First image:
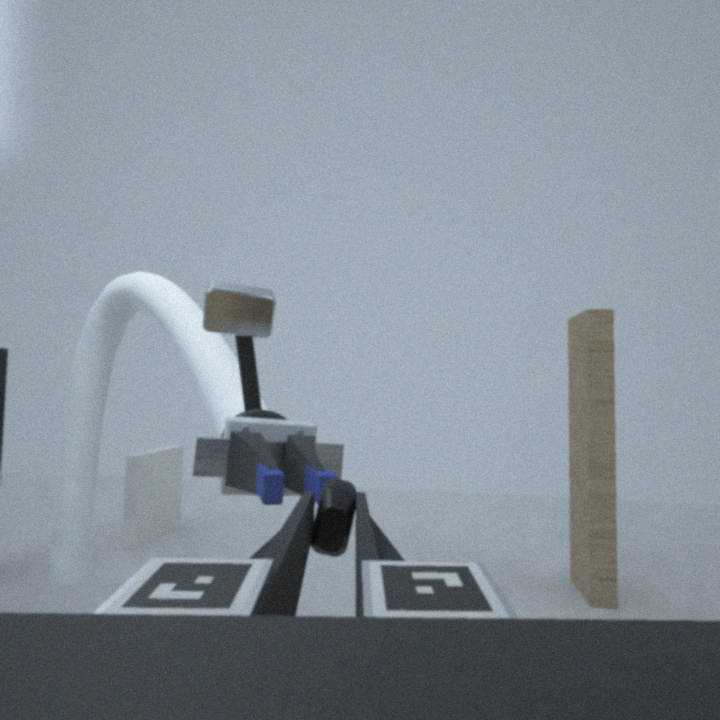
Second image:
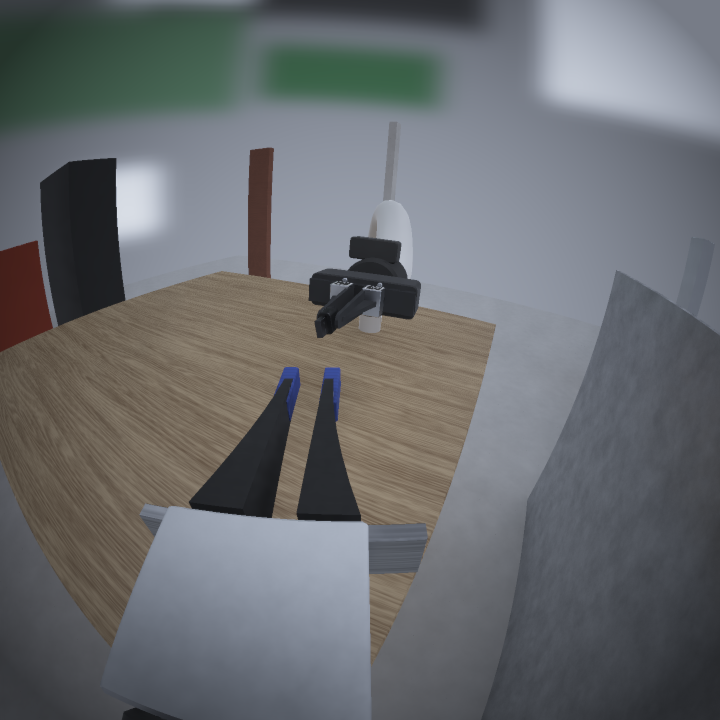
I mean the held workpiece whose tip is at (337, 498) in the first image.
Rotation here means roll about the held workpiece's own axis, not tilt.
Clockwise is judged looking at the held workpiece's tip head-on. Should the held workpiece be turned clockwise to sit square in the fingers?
Yes

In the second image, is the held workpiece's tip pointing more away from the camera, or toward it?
Toward
